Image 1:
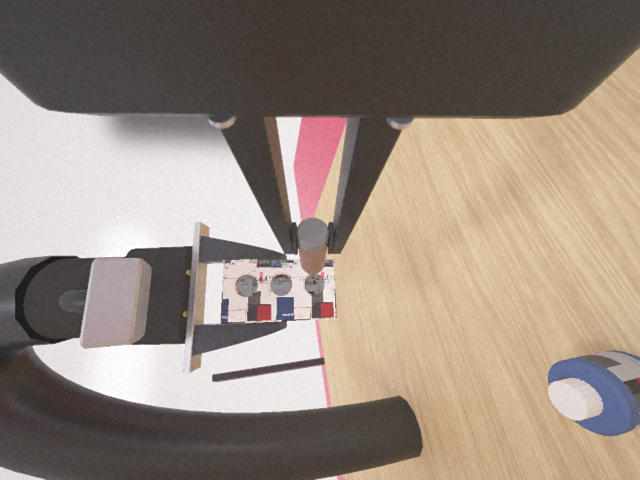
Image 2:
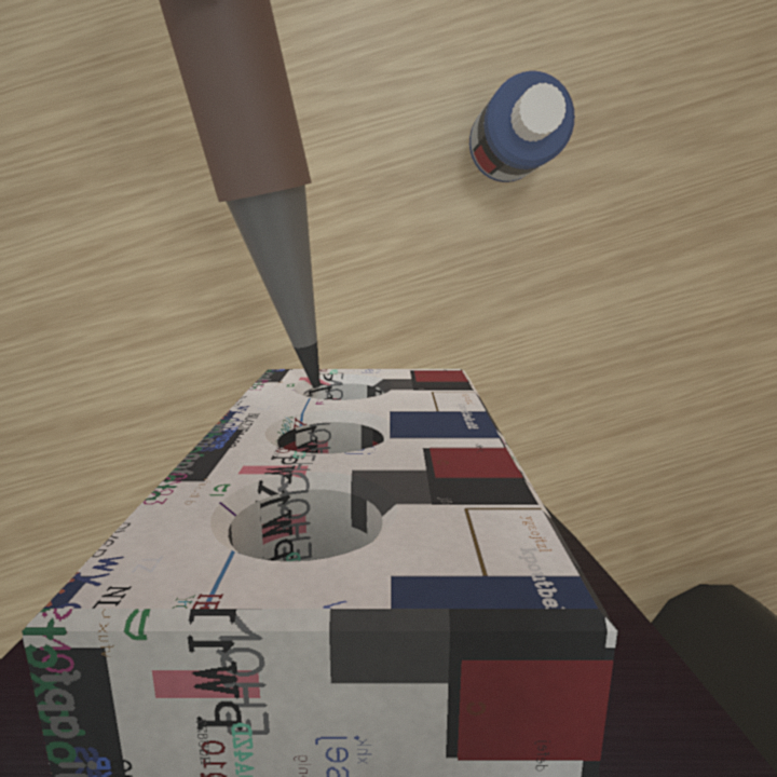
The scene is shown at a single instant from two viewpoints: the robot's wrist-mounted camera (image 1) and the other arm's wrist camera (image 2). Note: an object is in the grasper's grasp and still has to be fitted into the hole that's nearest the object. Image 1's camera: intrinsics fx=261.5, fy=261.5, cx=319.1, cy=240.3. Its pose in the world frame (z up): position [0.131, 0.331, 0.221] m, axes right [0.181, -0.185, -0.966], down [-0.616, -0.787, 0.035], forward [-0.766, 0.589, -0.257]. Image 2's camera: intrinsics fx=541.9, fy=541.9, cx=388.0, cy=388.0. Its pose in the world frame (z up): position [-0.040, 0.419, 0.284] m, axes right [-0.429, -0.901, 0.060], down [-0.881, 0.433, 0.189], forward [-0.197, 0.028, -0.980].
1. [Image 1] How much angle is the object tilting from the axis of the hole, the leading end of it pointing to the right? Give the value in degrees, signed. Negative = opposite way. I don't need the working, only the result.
8.3
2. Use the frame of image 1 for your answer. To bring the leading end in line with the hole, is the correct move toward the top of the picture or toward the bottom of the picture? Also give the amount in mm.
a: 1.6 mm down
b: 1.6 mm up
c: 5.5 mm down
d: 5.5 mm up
c
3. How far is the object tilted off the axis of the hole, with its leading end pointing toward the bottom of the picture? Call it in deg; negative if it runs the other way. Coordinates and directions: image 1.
10.4
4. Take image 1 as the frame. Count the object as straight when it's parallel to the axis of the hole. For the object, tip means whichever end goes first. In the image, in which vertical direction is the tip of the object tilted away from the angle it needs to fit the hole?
Down
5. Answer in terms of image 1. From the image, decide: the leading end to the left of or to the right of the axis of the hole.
Left
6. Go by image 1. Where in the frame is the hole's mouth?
(315, 284)
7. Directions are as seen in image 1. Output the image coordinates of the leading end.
(312, 277)
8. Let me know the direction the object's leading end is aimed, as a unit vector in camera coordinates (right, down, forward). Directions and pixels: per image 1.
[-0.02, 0.39, 0.92]
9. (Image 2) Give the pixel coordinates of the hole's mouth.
(343, 386)
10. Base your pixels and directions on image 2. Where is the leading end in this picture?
(316, 386)
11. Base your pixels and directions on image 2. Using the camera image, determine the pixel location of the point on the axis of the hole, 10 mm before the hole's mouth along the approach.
(342, 339)
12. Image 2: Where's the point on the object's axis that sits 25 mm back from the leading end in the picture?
(285, 268)
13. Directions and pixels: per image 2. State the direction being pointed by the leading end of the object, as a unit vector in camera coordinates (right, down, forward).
[0.18, 0.90, 0.39]
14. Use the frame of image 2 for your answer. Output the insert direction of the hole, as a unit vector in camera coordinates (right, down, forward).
[0.00, 0.96, 0.26]
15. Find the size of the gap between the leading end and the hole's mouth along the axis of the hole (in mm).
0.4 mm
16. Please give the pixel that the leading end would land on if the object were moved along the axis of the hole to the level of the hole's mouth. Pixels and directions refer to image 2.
(316, 388)
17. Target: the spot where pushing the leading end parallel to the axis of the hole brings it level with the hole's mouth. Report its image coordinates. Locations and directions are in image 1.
(312, 277)
